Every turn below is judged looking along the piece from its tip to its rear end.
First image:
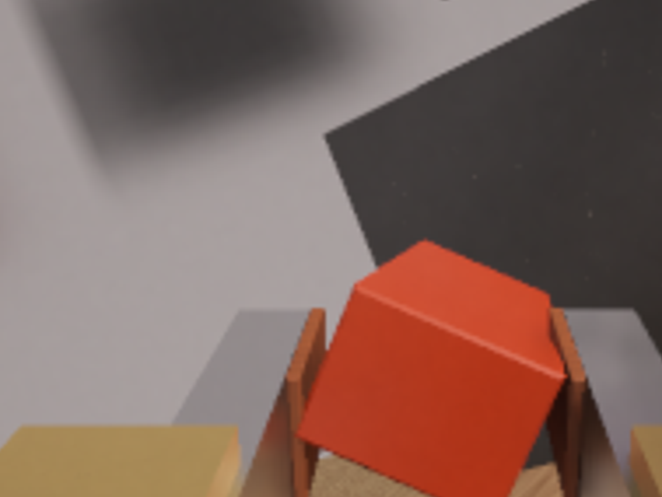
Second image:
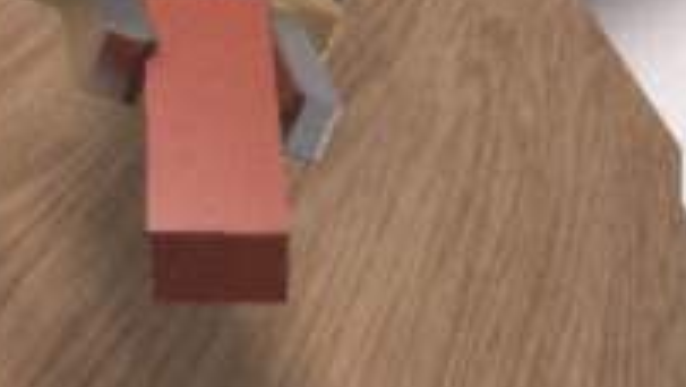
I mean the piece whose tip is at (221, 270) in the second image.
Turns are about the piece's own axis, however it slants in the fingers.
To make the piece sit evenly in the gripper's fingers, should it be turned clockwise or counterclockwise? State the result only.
clockwise
